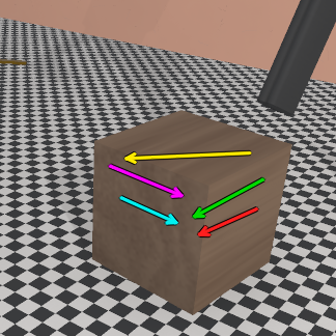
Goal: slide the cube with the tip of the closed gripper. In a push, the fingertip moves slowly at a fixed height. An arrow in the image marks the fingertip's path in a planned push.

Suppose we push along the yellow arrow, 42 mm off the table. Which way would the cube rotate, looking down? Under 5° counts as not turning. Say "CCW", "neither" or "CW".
CCW
